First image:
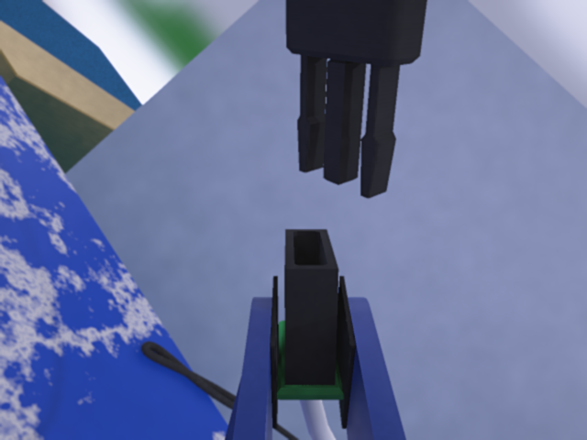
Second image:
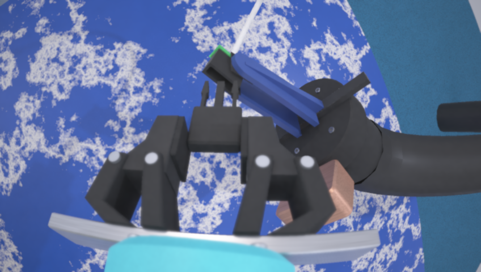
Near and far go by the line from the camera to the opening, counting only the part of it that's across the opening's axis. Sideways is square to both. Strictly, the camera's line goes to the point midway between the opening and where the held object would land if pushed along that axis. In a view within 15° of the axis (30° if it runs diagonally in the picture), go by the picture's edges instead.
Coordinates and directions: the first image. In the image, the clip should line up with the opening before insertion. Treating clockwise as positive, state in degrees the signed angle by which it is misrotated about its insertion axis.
-39.9°
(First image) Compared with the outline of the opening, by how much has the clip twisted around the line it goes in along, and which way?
Anticlockwise, 39.9°.
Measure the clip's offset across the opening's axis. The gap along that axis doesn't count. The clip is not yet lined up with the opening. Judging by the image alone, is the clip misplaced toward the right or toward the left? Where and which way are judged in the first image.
Toward the right
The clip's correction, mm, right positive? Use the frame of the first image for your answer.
-5.5 mm
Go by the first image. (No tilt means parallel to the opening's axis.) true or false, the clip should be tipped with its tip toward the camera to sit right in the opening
true
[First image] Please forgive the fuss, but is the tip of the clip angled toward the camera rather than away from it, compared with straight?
No
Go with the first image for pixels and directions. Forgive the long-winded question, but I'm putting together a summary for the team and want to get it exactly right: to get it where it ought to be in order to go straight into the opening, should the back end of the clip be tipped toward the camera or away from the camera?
Away
